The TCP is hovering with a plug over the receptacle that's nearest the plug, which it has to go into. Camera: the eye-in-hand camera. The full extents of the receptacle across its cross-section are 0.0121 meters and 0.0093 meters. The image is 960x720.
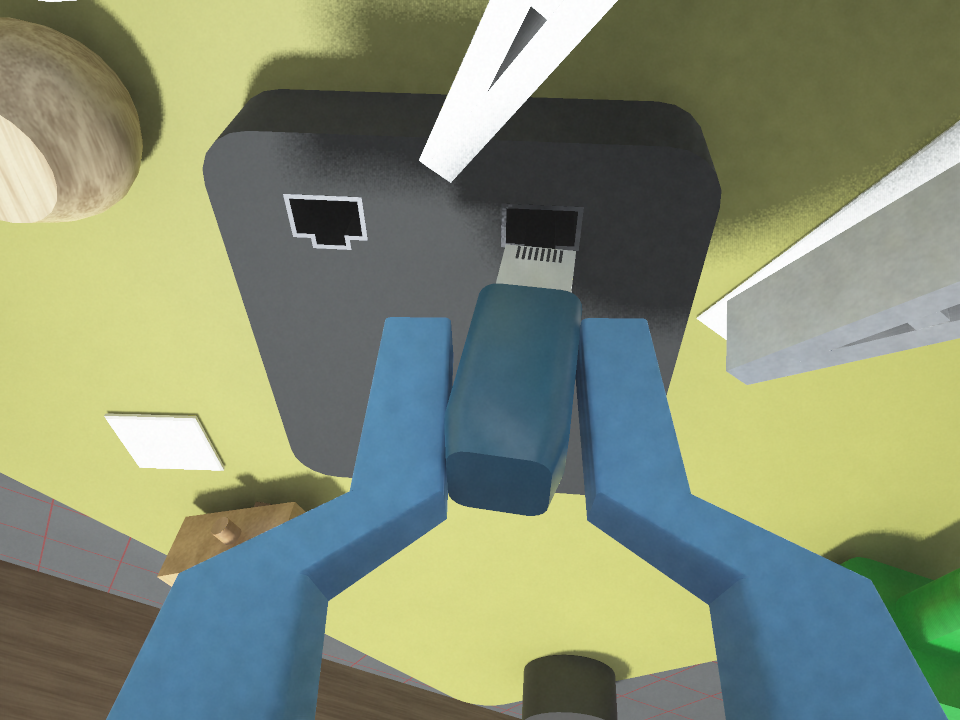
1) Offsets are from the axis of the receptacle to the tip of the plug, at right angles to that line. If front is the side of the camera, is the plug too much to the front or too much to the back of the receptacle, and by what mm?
Too much to the back, 2.8 mm.
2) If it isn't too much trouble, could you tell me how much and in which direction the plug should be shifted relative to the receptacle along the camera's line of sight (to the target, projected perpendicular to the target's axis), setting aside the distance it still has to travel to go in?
2.8 mm toward the camera
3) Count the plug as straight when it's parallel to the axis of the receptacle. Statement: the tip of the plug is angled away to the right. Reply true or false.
true
